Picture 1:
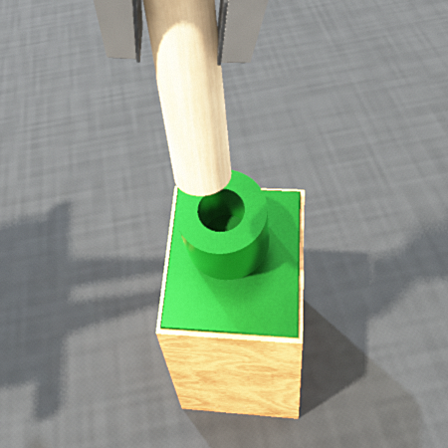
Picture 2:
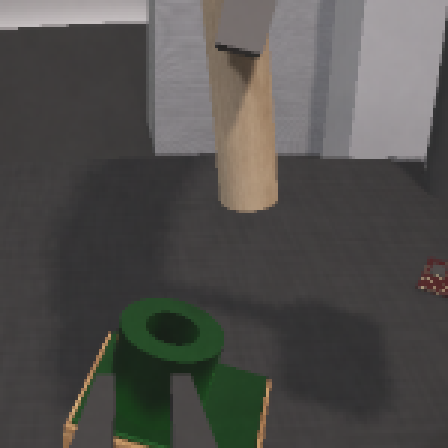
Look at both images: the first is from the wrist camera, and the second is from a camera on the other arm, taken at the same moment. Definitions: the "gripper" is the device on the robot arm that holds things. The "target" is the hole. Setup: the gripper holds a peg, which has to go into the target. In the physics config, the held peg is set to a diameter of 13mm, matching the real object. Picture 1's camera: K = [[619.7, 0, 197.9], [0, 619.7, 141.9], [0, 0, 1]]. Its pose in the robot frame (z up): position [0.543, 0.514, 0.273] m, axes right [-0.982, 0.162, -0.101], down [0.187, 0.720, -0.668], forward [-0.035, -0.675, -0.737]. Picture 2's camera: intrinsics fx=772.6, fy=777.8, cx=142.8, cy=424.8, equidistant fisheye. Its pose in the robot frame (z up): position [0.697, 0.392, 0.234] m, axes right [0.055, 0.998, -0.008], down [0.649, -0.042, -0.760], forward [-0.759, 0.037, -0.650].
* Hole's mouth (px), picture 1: (221, 209)
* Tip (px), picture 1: (203, 175)
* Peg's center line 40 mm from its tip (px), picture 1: (182, 22)
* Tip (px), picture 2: (248, 199)
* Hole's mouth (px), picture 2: (173, 328)
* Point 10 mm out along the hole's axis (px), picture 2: (181, 295)
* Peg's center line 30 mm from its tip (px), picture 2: (239, 71)
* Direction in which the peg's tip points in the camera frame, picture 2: [0.12, 0.76, 0.64]
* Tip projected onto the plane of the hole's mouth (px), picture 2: (208, 338)
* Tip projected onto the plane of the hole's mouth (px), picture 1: (219, 240)

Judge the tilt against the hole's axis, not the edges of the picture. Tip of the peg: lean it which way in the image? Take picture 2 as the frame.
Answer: Left

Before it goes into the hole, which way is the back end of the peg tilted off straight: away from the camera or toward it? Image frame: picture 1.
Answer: The back end is tilted 17° away from the camera.

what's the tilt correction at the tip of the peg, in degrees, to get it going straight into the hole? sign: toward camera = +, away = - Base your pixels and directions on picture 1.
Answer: -17°
